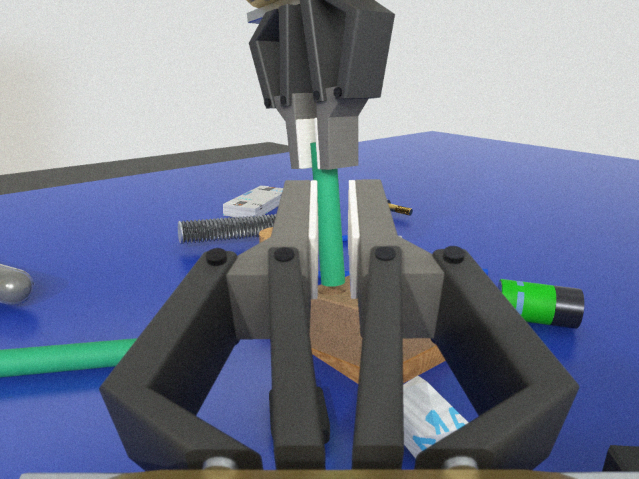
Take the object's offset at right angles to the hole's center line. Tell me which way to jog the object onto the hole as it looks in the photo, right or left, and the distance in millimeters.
Left, 0.9 millimeters
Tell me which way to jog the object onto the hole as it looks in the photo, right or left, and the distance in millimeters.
Left, 0.9 millimeters
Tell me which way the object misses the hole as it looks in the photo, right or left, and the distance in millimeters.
Right, 0.9 millimeters
